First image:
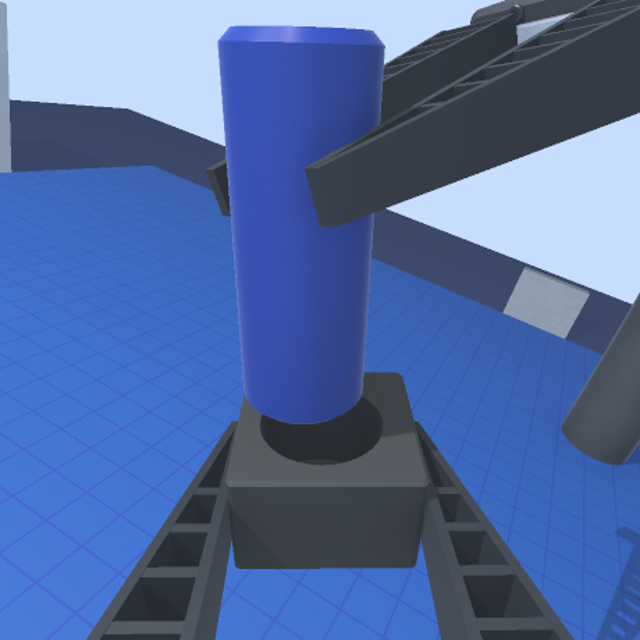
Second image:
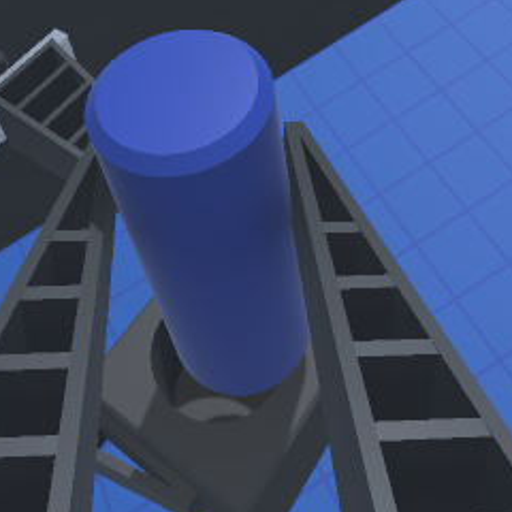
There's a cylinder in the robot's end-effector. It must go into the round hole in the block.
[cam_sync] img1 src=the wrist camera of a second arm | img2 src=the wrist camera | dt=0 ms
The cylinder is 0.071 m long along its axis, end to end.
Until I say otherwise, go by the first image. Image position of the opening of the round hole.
(321, 421)
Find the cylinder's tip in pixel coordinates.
(303, 392)
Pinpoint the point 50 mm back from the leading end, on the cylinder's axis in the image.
(302, 167)
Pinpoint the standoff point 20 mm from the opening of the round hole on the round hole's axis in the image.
(322, 346)
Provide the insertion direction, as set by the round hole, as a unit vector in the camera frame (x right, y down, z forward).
[-0.02, 0.87, 0.50]
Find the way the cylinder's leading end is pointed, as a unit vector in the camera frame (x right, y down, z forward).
[-0.02, 0.87, 0.50]
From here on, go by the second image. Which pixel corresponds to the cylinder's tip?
(242, 329)
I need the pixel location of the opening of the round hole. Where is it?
(218, 348)
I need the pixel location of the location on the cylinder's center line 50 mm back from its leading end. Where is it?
(201, 179)
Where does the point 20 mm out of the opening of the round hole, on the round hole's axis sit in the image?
(202, 299)
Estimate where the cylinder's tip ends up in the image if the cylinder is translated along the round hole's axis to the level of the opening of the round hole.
(246, 341)
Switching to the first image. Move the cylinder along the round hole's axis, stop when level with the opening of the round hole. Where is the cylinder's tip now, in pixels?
(303, 411)
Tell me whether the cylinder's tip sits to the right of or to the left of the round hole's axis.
left
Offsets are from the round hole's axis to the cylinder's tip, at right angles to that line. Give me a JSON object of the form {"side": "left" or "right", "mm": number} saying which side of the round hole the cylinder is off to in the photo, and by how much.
{"side": "left", "mm": 4.2}
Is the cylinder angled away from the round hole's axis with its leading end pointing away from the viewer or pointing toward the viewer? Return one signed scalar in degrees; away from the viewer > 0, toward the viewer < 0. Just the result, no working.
0
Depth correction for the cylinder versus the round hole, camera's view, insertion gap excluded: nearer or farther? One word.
nearer
